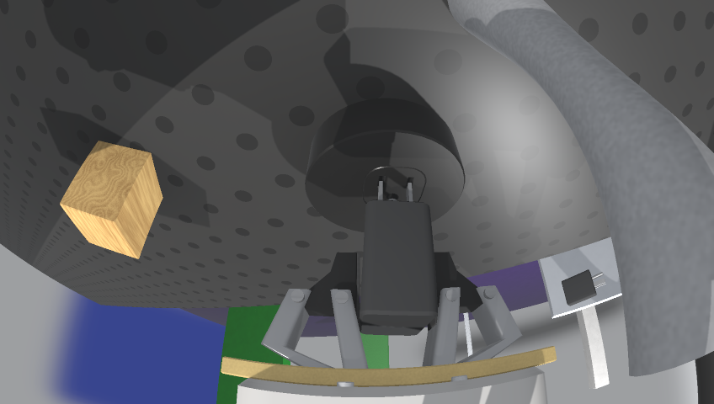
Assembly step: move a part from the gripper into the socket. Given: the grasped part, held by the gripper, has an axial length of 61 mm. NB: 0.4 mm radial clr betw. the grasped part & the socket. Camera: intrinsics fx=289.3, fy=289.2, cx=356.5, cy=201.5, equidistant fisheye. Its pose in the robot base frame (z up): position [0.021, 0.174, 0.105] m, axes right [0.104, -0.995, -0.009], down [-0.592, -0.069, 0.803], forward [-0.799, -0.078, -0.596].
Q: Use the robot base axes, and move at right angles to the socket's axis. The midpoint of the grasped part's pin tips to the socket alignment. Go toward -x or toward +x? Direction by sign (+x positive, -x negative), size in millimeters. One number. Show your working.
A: Move to the right ≈ 0.3 mm, along [0.26, -0.97, 0.00]
Move further from the camera ≈ -1.8 mm, along [-0.97, -0.26, 0.00]
x: 0.3 × 0.26 + -1.8 × -0.97 = 1.8 mm
Final answer: 1.8

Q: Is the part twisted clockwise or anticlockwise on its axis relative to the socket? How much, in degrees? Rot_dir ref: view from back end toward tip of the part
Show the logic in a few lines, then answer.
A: Across its tip, its midline runs from [378, 192] to [408, 193]
Matched to the socket, that would run from [378, 191] to [408, 194]
So it's rolled about 2° anticlockwise
Final answer: anticlockwise, 2°

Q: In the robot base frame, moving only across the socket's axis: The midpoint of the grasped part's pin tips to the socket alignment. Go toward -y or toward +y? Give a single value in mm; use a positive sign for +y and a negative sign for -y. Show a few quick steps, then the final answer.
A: Move to the right ≈ 0.3 mm, along [0.26, -0.97, 0.00]
Move further from the camera ≈ -1.8 mm, along [-0.97, -0.26, 0.00]
y: 0.3 × -0.97 + -1.8 × -0.26 = 0.2 mm
Final answer: 0.2

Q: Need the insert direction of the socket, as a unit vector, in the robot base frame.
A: [0.00, 0.00, -1.00]

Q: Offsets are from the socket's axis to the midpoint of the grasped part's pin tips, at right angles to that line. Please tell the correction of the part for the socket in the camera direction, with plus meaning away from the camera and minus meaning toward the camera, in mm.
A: -1.8 mm

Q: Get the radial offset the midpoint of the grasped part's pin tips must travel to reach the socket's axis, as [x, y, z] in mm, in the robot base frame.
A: [1.8, 0.2, 0.0]

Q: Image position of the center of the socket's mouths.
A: [393, 189]

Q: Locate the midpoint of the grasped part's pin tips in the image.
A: [393, 193]

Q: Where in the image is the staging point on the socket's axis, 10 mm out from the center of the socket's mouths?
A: [395, 207]

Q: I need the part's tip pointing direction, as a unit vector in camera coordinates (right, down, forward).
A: [0.06, -0.80, 0.60]

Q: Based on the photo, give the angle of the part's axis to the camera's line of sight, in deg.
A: 51°

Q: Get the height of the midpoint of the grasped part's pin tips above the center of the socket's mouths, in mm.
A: 0.5 mm

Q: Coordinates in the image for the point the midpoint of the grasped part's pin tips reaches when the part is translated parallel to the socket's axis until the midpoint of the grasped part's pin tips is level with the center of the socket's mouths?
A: [393, 192]

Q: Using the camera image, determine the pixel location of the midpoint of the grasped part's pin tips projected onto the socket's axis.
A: [393, 190]

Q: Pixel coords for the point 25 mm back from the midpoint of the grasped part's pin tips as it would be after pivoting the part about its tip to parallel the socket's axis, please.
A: [397, 241]

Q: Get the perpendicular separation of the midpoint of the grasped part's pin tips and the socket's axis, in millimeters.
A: 1.8 mm
